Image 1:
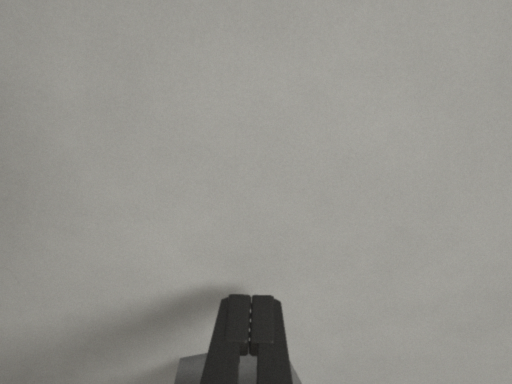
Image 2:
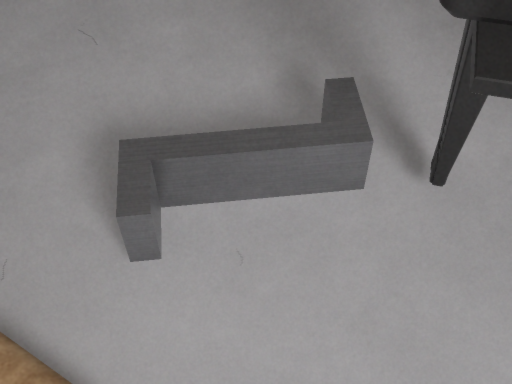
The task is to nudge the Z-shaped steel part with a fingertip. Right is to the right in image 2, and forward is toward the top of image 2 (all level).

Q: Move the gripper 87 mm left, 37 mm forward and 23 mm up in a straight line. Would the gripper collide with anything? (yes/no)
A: yes
